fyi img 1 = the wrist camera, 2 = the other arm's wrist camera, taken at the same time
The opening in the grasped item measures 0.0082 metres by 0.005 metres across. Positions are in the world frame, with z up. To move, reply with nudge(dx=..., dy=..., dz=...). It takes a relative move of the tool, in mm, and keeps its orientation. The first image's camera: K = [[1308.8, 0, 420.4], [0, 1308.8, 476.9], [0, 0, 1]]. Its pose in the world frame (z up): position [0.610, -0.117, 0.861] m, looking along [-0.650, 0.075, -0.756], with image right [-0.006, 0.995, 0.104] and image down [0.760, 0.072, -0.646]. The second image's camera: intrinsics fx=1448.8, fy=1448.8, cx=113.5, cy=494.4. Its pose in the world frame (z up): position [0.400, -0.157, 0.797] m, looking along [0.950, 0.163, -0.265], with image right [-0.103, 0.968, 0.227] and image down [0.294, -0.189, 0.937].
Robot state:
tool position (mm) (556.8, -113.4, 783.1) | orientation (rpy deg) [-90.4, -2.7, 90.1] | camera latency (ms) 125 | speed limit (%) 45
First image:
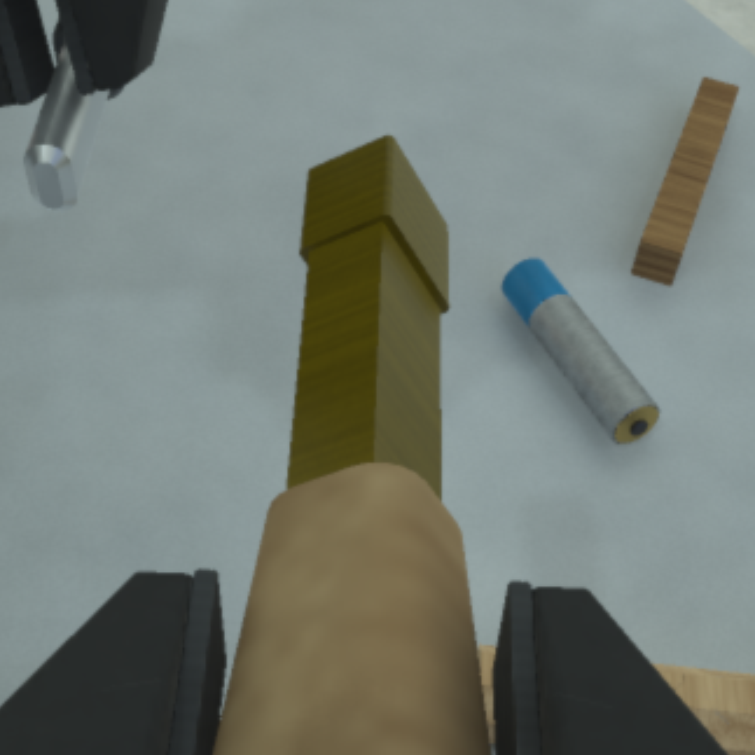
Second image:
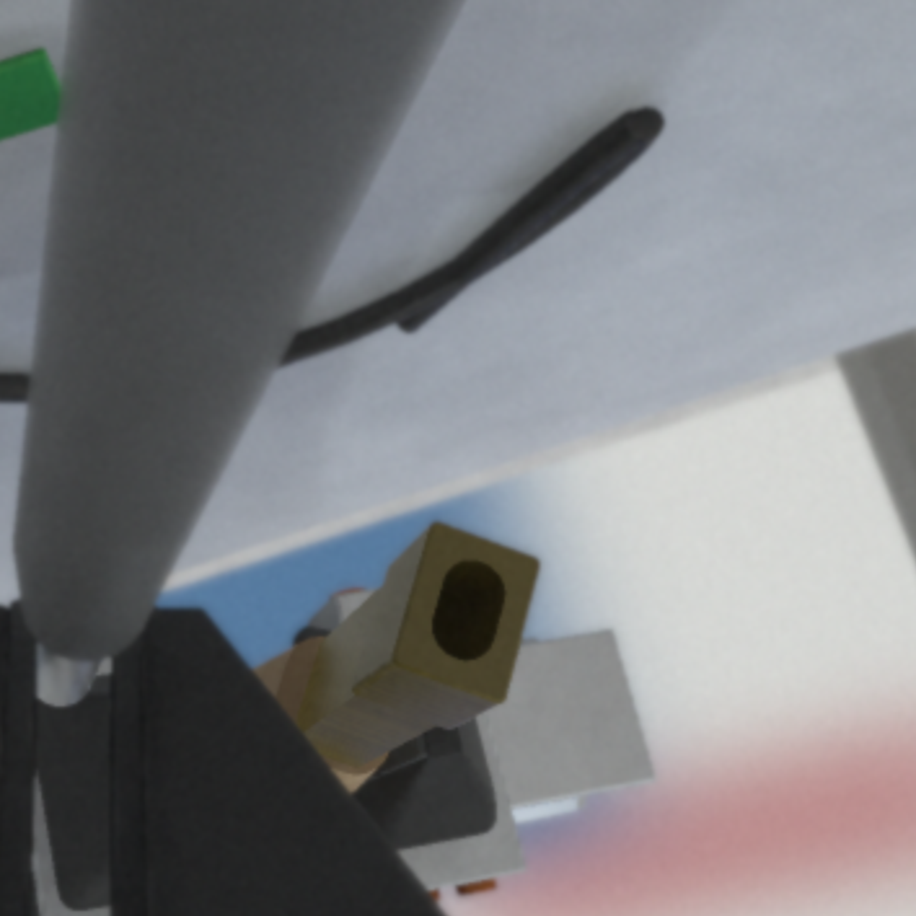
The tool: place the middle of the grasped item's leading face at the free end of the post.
nudge(dx=-1.3, dy=-32.1, dz=-2.9)
